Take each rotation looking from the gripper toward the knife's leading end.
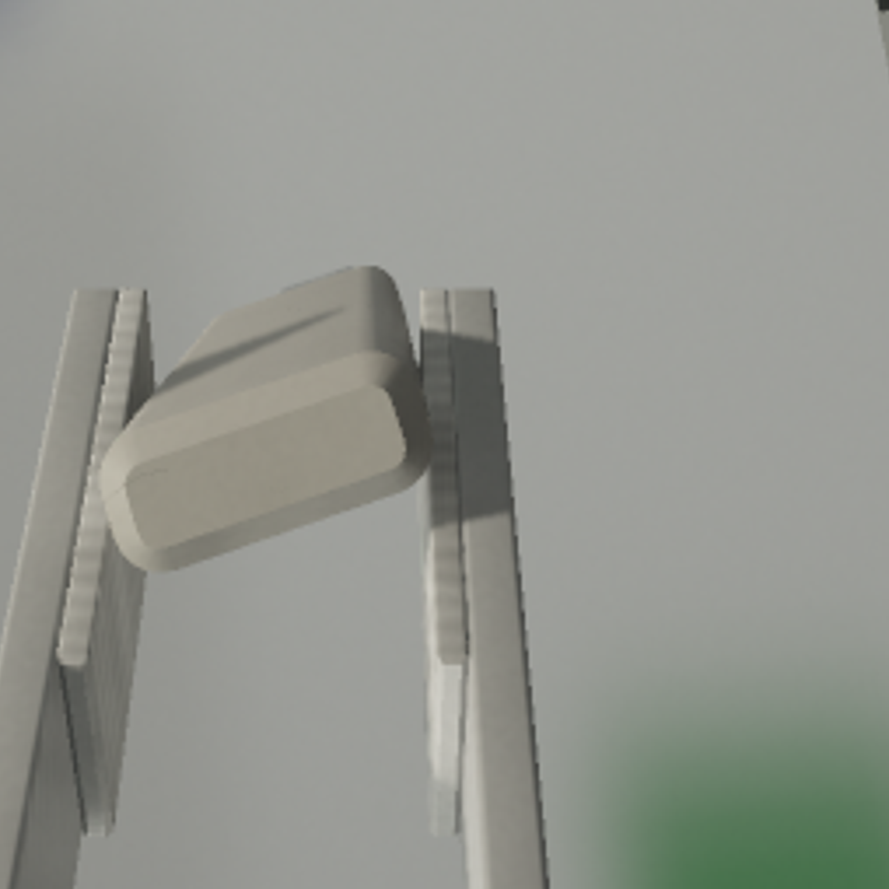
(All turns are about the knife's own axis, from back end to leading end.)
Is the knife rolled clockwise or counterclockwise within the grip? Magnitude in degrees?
Counterclockwise, 18°
